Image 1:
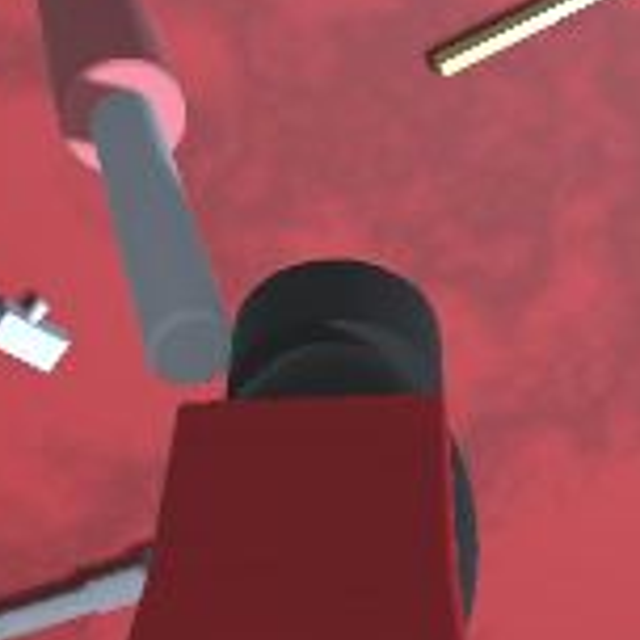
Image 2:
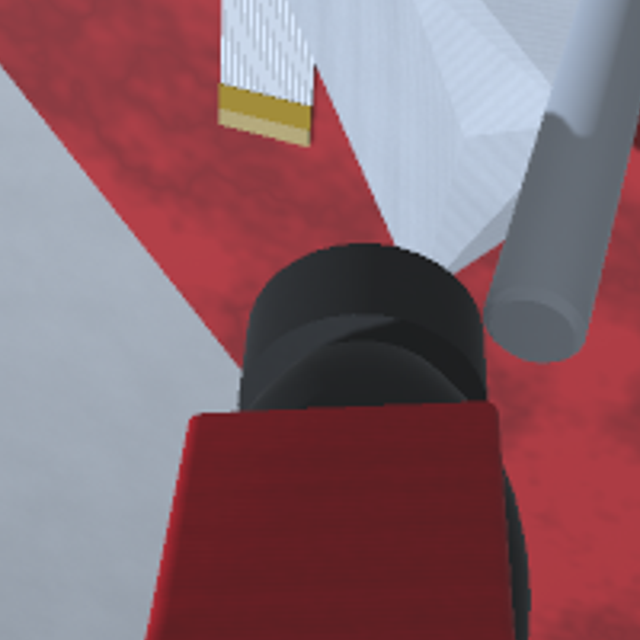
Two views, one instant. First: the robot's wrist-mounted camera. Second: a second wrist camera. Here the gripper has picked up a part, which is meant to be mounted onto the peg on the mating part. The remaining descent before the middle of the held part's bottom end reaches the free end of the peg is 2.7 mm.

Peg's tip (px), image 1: (192, 352)
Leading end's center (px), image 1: (336, 338)
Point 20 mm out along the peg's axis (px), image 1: (234, 487)
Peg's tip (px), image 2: (532, 331)
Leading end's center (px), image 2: (365, 336)
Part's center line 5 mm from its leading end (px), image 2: (364, 380)
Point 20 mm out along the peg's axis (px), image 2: (471, 550)
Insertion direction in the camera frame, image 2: [0.27, -0.54, 0.80]
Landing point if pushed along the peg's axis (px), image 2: (375, 311)
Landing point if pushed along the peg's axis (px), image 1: (329, 323)

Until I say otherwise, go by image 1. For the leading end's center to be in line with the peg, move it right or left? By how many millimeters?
12.3 mm left

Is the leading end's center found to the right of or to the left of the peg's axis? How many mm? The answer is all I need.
12.3 mm right

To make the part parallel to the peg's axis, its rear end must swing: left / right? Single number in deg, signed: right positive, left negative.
+16

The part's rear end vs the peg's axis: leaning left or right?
Left

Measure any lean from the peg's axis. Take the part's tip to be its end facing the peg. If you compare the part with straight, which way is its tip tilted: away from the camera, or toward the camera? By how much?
Toward the camera, 3 degrees
